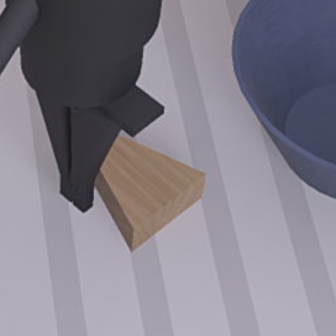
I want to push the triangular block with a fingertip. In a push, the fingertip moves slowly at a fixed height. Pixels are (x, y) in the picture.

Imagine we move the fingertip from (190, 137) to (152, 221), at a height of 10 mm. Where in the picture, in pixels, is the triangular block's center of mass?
(133, 182)

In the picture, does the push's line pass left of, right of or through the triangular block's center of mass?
Right of it

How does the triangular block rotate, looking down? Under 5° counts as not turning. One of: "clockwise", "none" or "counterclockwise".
clockwise
